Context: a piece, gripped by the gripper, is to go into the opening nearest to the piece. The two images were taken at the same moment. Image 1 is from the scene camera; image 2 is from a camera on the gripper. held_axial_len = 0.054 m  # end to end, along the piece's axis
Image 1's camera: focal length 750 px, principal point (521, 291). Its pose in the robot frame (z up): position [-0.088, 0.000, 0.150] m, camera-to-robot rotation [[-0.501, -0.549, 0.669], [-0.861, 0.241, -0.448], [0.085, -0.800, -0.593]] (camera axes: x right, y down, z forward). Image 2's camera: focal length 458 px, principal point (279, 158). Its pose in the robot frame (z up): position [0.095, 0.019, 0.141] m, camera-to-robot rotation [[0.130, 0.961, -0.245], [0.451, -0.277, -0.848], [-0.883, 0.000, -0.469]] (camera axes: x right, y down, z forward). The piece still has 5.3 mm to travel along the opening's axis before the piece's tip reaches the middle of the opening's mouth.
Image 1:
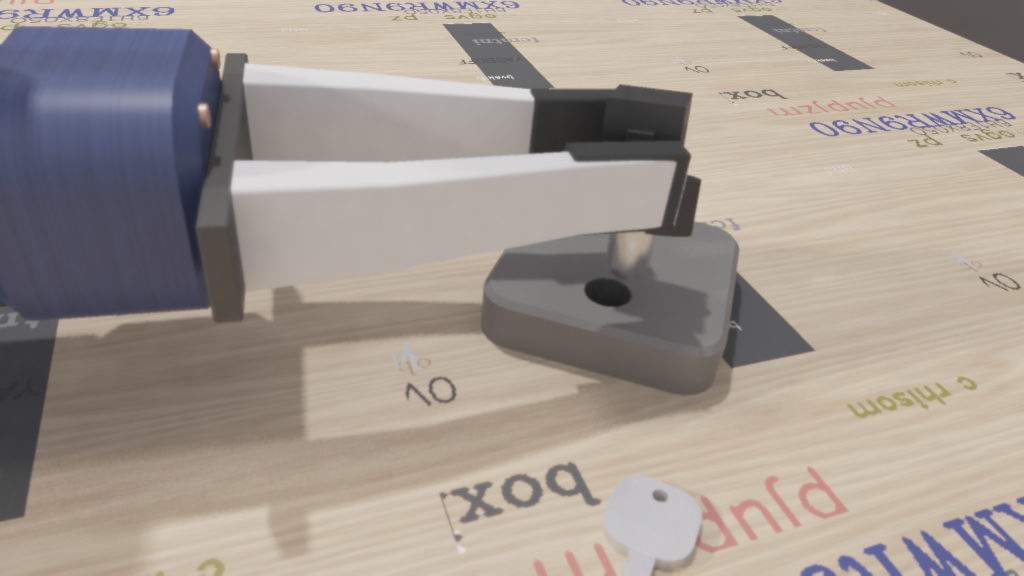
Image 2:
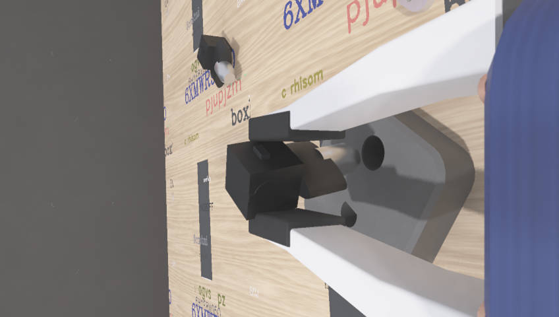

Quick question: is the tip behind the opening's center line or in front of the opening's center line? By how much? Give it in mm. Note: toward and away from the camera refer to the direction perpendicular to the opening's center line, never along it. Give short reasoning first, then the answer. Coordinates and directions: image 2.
Image 2: tip at (354, 157), opening at (372, 152)
Image 1: tip at (626, 273), opening at (607, 292)
Let g be the gap along the axis, d the offset away from image 2's camera, and s the offset downward in image 2
s ≈ 1.8 mm
In image 2 it looks 7.7 mm out along the axis: 0.77 g + 0.64 d = 7.7
In image 1 it looks 4.4 mm across the axis (right is positive): 0.91 d - 0.43 s = 4.4
Solving: g = 5.3 mm, d = 5.7 mm
Final answer: 5.7 mm behind
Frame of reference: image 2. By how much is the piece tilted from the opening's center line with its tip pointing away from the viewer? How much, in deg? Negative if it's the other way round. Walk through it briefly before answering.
Tip at (354, 157)
50 mm back along its center line: (245, 180)
If it were straight, that would be at (245, 156)
The difference has a component of 1.2 px away from the viewer
At about 1.09 px/mm, that's 1.2 / 1.09 = 1.1 mm
Its tail end leans asin(1.1 / 50) = 1° that way, so its tip points toward the viewer
Final answer: -1
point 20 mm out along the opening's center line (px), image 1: (618, 236)
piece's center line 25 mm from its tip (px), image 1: (637, 195)
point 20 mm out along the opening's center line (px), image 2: (332, 152)
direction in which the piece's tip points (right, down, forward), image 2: [0.88, -0.18, 0.44]
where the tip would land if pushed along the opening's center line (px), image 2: (364, 157)
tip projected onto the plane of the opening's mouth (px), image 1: (623, 287)
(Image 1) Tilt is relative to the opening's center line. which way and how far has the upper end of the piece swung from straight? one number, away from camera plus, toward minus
+10°
